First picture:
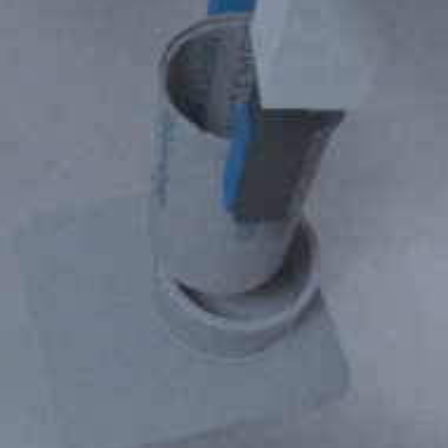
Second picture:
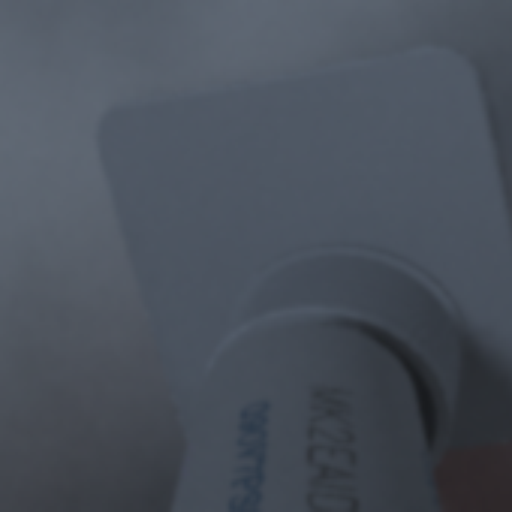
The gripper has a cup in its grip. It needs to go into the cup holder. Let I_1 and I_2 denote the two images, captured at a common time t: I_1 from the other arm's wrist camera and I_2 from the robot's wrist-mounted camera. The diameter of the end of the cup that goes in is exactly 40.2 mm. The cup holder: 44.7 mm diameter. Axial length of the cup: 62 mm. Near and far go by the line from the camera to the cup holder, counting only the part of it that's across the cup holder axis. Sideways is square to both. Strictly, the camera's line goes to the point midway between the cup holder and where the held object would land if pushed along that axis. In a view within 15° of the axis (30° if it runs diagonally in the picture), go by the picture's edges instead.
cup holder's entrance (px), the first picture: (239, 252)
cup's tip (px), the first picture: (216, 236)
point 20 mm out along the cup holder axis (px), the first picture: (251, 223)
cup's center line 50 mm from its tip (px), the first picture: (245, 113)
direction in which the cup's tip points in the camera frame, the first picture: [-0.03, 0.57, 0.82]
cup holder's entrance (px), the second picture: (323, 416)
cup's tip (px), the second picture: (307, 412)
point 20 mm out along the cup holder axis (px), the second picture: (302, 473)
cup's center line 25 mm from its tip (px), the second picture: (306, 493)
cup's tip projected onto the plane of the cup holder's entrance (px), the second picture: (320, 379)
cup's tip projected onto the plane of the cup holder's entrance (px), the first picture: (210, 255)

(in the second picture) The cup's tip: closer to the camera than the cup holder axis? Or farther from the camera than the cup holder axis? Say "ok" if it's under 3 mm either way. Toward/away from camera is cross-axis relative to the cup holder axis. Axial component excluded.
closer

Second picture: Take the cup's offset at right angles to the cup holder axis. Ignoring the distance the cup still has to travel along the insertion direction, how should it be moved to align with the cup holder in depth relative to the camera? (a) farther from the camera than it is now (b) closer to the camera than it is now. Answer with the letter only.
a

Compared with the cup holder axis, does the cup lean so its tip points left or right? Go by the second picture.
left

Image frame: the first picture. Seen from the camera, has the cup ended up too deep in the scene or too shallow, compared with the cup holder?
Too shallow

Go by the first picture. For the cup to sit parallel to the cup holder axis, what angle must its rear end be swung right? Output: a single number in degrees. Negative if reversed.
4

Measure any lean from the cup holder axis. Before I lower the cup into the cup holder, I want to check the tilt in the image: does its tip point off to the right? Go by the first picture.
Yes
